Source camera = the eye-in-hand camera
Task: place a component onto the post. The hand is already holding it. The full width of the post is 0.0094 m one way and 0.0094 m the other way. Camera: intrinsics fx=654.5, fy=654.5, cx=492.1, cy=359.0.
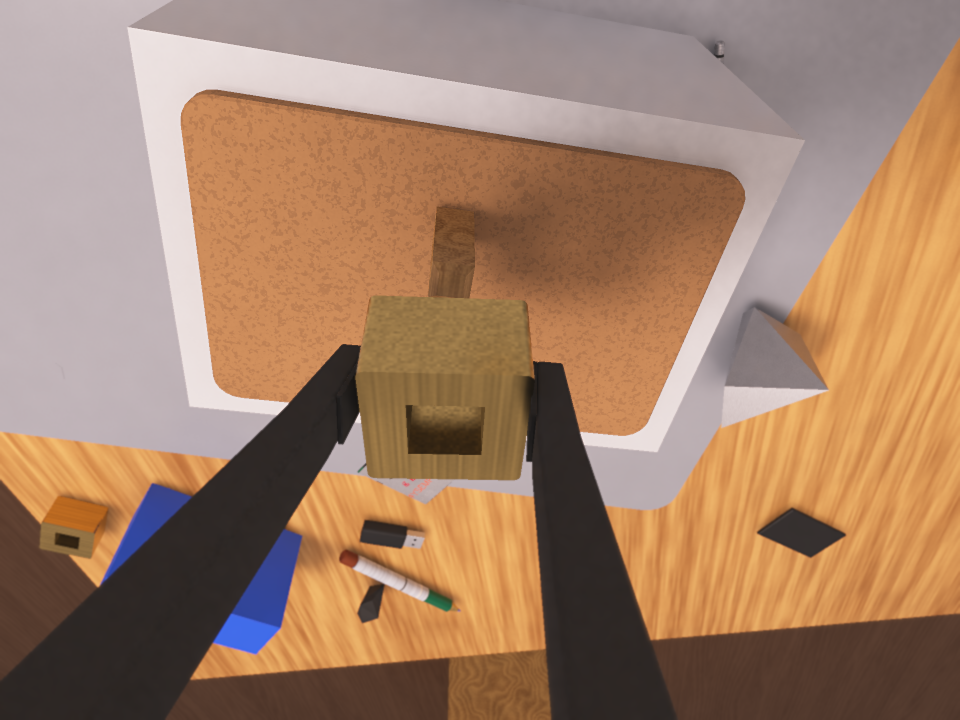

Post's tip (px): (450, 286)
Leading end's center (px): (448, 354)
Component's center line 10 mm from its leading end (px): (446, 391)
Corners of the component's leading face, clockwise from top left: (368, 294), (528, 299), (515, 404), (378, 401)
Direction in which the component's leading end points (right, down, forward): [-0.02, -0.70, 0.71]
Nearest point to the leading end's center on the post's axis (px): (448, 349)
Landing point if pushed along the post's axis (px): (450, 290)
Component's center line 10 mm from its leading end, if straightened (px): (446, 388)

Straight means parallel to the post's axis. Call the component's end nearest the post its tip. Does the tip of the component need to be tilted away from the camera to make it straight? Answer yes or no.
yes

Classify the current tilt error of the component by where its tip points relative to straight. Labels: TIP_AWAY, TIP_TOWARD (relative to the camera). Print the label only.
TIP_TOWARD

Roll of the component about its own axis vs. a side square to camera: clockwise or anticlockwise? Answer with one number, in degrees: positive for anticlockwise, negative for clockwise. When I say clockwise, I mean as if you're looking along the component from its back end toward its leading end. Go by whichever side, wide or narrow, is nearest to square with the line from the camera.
1

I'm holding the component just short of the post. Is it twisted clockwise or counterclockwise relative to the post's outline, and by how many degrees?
Counterclockwise, 6 degrees.

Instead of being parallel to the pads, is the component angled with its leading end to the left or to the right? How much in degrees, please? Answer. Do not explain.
6 degrees left

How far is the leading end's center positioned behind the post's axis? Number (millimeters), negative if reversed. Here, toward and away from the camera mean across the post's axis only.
1

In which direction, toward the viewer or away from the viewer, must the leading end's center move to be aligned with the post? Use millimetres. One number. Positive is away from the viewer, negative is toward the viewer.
-1
